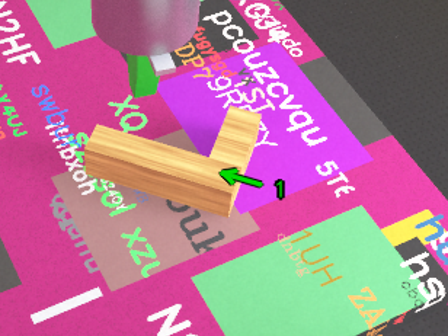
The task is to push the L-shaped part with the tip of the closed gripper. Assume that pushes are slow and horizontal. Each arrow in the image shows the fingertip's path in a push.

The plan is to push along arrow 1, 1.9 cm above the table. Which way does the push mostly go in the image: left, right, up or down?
left

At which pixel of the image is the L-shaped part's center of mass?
(185, 163)

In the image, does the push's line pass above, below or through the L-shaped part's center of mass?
Through it

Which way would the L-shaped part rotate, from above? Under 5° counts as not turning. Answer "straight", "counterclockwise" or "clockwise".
straight
